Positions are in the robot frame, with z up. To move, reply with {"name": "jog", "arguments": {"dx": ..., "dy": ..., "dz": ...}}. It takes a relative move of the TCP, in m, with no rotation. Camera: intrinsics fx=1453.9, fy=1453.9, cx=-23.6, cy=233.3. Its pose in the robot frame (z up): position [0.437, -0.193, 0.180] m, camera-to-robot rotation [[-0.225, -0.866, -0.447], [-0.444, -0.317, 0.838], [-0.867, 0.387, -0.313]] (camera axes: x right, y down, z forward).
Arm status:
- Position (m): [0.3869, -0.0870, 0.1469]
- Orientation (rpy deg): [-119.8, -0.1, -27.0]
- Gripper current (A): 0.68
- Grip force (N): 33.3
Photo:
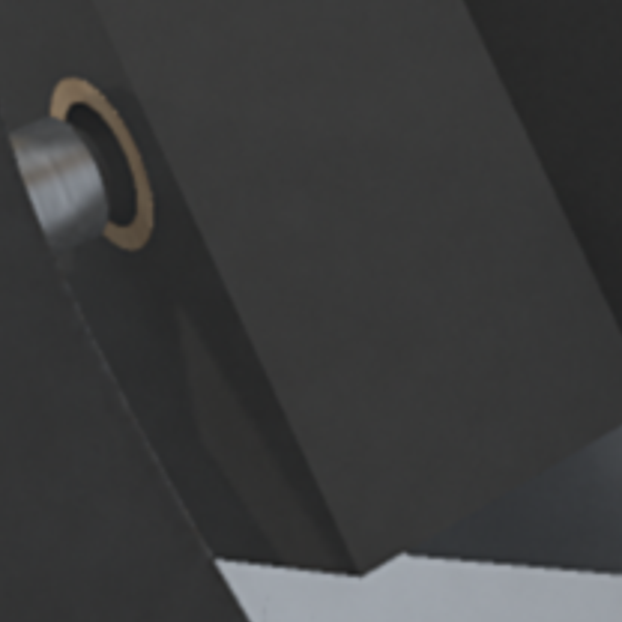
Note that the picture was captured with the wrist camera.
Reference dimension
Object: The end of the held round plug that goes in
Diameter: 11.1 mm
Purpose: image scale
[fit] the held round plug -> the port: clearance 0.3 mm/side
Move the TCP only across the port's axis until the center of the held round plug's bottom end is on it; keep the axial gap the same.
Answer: {"name": "jog", "arguments": {"dx": 0.0000, "dy": 0.0000, "dz": 0.0000}}
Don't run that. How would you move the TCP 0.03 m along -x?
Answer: {"name": "jog", "arguments": {"dx": -0.0300, "dy": 0.0000, "dz": 0.0000}}
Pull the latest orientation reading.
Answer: [-119.8, -0.1, -27.0]
